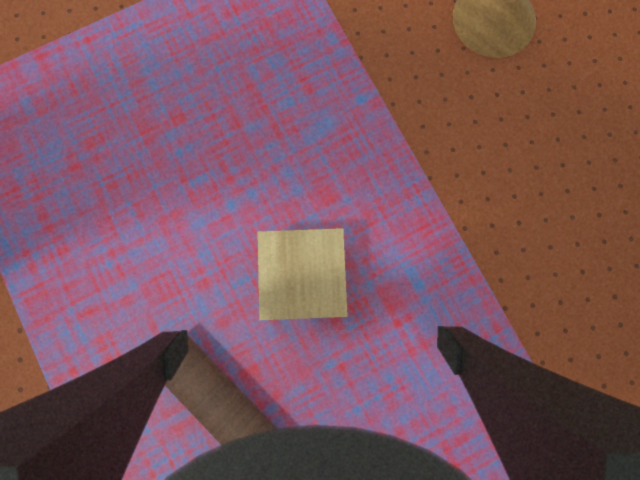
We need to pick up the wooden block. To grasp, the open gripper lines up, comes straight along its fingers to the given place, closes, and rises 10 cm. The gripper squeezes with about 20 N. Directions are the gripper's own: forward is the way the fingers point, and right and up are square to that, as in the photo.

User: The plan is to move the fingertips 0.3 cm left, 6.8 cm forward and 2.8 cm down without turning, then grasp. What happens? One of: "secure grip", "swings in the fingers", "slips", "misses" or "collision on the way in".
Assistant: misses

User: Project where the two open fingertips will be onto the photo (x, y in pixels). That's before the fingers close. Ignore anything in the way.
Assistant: [220, 339] and [392, 336]
